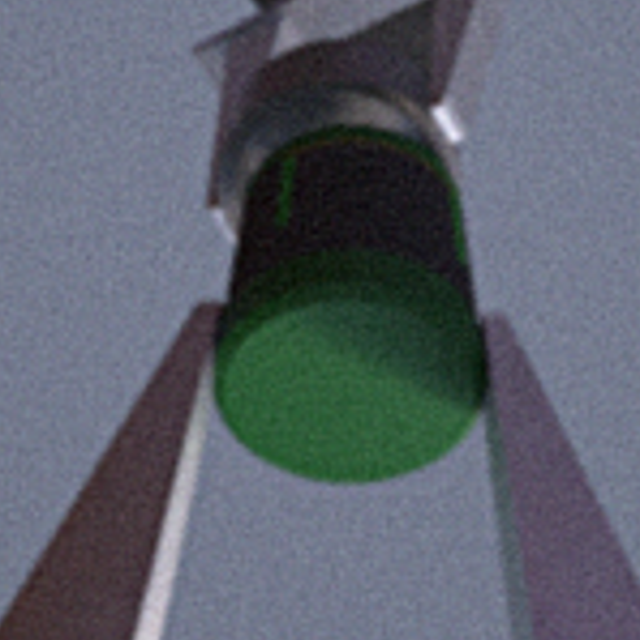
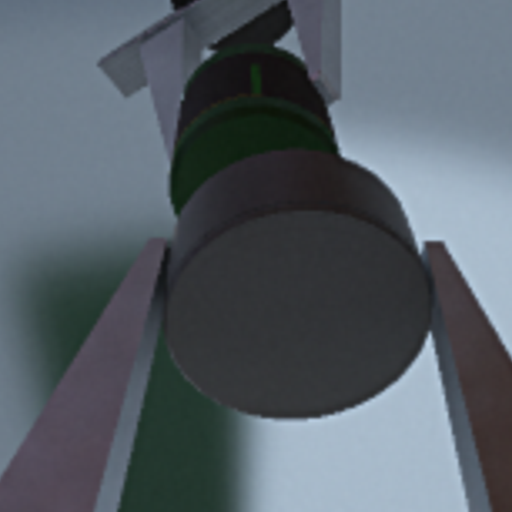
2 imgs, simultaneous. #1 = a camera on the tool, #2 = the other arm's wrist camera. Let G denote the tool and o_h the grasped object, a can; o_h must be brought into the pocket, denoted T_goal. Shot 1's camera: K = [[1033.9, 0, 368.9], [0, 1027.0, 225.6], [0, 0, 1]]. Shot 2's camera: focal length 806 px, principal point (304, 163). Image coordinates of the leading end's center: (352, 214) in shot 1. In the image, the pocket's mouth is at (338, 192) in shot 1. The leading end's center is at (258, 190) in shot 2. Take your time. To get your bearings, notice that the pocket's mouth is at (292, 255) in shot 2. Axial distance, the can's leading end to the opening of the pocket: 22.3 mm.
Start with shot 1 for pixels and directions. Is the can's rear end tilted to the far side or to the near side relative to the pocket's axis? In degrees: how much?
2° to the far side
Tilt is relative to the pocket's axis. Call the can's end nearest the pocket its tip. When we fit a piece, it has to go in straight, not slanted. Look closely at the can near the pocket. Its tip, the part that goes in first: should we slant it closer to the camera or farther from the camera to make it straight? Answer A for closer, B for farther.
B
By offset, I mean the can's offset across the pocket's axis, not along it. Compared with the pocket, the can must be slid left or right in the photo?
Left
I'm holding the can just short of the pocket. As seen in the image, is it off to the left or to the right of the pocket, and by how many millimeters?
To the right, 3.3 mm
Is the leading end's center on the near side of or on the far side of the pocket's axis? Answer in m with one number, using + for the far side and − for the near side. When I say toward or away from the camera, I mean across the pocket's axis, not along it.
-0.0080
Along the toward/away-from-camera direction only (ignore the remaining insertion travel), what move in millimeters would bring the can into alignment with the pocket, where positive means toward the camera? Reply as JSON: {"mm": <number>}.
{"mm": -8.0}
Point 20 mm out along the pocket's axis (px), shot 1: (335, 239)
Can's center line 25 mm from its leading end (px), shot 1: (351, 288)
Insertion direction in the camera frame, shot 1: [0.01, -0.54, 0.84]
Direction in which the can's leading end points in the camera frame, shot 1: [0.00, -0.57, 0.82]
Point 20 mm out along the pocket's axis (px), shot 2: (286, 210)
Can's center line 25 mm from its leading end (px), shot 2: (255, 149)
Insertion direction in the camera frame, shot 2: [0.08, 0.47, -0.88]
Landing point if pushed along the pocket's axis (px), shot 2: (261, 239)
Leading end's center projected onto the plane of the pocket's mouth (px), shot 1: (355, 162)
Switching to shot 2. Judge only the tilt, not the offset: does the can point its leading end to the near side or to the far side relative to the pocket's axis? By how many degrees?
3° to the near side
